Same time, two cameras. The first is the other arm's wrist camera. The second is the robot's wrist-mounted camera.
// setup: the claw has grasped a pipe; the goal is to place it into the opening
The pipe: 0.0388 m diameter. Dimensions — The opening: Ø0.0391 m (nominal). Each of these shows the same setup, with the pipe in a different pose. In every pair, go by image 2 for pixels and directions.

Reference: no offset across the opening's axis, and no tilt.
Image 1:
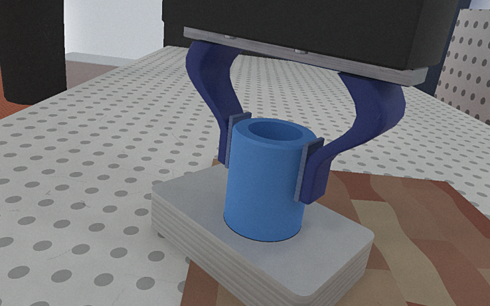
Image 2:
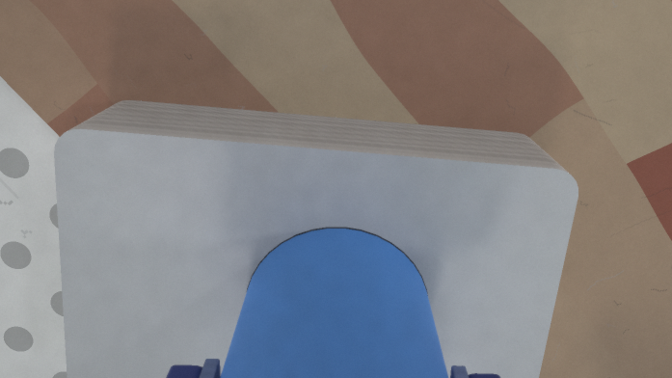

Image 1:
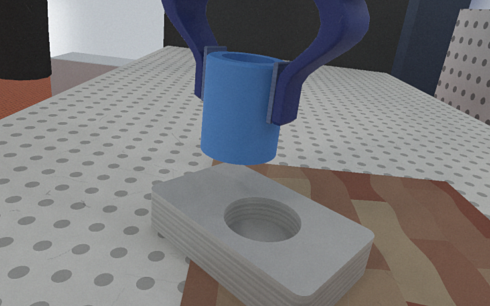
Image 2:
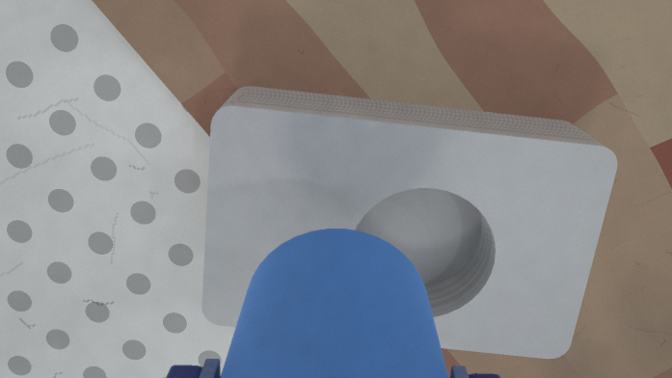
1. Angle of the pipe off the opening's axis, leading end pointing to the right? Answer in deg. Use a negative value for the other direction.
0
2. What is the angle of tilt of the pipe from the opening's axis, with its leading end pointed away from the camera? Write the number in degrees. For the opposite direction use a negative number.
0
